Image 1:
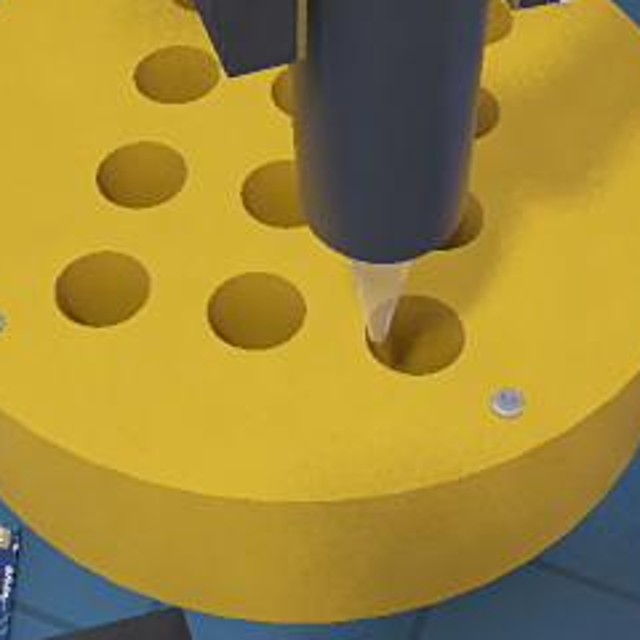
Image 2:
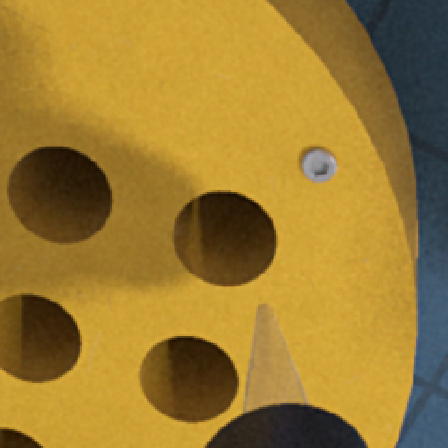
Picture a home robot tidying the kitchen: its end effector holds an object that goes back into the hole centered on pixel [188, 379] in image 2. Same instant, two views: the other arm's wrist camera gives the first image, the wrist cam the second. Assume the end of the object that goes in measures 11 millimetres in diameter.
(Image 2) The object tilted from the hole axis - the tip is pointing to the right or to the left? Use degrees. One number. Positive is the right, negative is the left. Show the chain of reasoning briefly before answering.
Tip at (264,310)
20 mm back along its center line: (274,393)
If it were straight, that would be at (246,388)
The difference has a component of 28.2 px to the right
At about 8.34 px/mm, that's 28.2 / 8.34 = 3.4 mm
Its rear end leans asin(3.4 / 20) = 10° that way, so its tip points to the left
Answer: -10
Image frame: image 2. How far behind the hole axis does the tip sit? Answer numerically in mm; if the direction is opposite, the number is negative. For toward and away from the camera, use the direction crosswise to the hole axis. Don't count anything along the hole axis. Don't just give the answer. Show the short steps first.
Image 2: tip at (264,310), hole at (188,379)
Image 1: tip at (377,335), hole at (256,310)
Let g be the gap along the axis, d the offset away from image 2's camera, and s the offset to the right in image 2
s ≈ 7.6 mm
In image 2 it looks -11.6 mm out along the axis: 0.53 g + 0.85 d - 0.03 s = -11.6
In image 1 it looks 16.3 mm across the axis (right is positive): -0.97 d - 0.25 s = 16.3
Solving: g = 8.6 mm, d = -18.8 mm
Answer: -18.8
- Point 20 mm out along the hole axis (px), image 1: (251,220)
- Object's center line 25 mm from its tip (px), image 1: (380,242)
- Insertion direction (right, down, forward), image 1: [0.04, 0.51, 0.86]
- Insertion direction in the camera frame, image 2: [0.06, -0.40, 0.91]
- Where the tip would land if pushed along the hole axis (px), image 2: (271,281)
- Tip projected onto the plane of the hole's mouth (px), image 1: (375,372)
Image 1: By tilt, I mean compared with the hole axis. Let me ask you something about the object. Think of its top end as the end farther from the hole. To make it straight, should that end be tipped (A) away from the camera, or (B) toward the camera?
A
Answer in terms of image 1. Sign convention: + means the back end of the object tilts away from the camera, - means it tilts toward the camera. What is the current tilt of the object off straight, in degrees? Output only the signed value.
-10
